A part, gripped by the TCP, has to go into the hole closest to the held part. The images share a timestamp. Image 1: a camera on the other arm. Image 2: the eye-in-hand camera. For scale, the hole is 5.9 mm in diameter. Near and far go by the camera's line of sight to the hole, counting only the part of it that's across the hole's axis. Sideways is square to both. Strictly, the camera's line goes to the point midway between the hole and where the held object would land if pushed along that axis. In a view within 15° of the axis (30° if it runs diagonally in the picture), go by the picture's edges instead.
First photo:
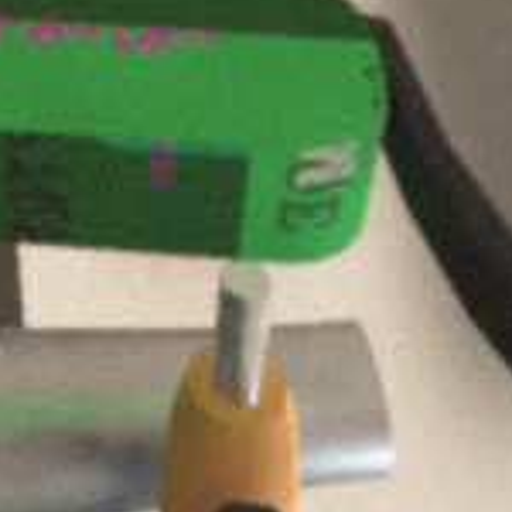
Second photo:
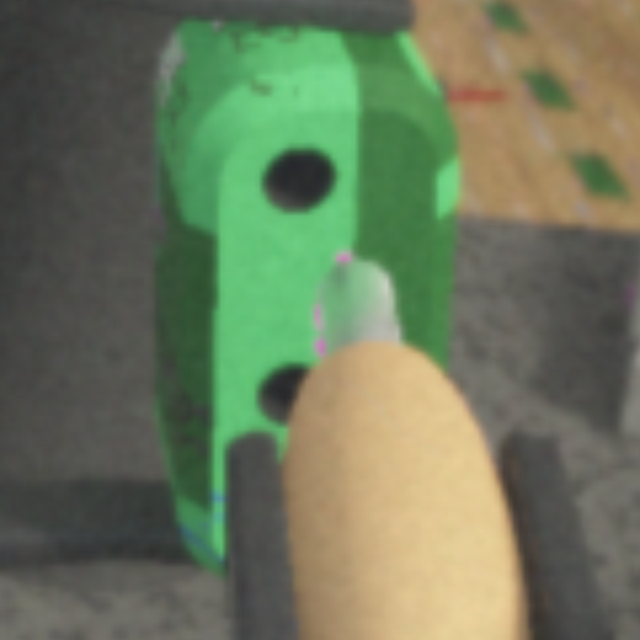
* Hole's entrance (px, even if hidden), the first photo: [274, 201]
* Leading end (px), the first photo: [246, 278]
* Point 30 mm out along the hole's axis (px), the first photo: [248, 411]
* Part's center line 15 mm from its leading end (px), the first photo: [235, 398]
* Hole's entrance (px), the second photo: [299, 179]
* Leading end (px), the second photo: [353, 289]
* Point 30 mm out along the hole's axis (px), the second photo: [399, 433]
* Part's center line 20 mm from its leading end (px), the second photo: [385, 478]
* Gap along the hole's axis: 12 mm
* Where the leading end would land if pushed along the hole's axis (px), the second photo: [316, 196]
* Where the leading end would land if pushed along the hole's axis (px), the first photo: [256, 188]
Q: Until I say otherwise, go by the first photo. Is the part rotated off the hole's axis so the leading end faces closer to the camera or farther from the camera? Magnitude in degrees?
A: 8 degrees farther
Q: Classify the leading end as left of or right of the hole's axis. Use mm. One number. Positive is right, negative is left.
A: -2
